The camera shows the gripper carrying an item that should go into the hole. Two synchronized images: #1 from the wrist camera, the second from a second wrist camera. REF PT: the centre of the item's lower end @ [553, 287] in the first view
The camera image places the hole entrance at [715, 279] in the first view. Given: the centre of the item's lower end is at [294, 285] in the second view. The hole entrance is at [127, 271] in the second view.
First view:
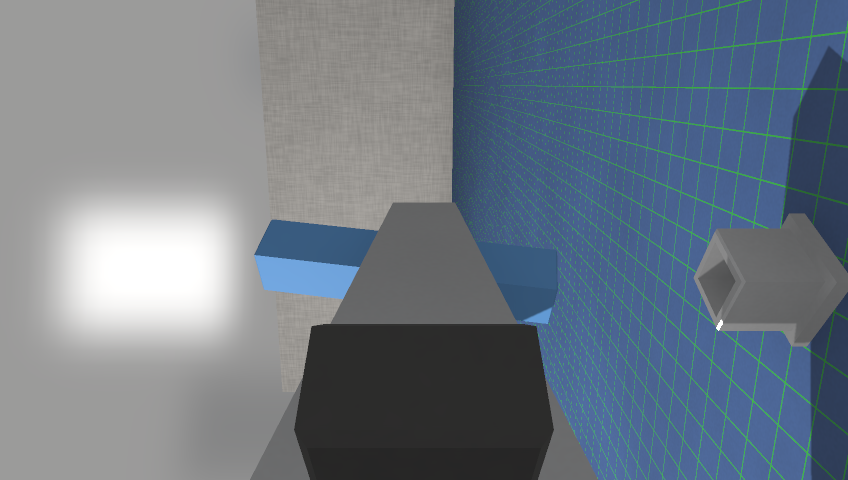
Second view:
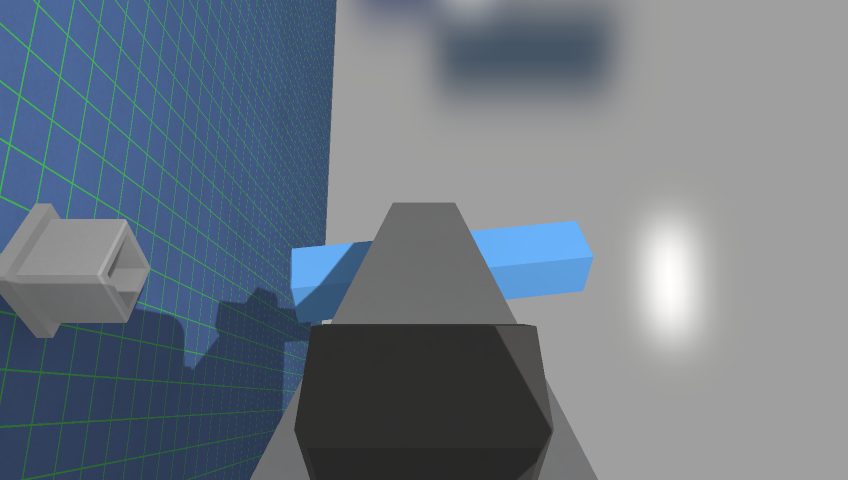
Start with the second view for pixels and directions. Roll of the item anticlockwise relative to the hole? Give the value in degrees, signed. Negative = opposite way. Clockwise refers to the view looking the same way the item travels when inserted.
-1

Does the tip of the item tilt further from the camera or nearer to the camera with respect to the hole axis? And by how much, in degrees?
Nearer, 6°

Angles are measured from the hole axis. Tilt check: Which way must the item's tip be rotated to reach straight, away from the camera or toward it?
The tip must be rotated 6° away from the camera.

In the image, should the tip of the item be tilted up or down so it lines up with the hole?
up

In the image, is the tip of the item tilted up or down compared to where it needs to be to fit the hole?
down

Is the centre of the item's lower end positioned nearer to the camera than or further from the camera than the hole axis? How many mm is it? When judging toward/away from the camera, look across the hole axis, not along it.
Nearer, 1.0 mm

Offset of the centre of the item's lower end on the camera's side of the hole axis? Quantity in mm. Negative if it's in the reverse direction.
+1.0
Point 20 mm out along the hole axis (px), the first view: [609, 279]
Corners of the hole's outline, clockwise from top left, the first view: [715, 241], [735, 281], [716, 317], [698, 278]
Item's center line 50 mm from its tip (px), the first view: [289, 256]
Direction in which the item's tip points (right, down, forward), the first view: [0.99, 0.11, -0.10]
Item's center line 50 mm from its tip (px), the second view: [558, 258]
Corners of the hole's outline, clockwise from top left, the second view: [127, 232], [146, 268], [128, 309], [107, 274]
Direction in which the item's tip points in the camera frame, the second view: [-0.99, 0.10, -0.11]
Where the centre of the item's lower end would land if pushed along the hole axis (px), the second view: [124, 285]
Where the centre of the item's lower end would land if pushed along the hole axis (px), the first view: [722, 287]

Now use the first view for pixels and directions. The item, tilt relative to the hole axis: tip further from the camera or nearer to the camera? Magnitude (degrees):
Nearer, 5°

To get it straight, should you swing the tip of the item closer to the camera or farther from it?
farther

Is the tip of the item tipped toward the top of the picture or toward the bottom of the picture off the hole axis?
Down

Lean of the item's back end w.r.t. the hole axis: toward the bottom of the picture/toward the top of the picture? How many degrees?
Up, 7°
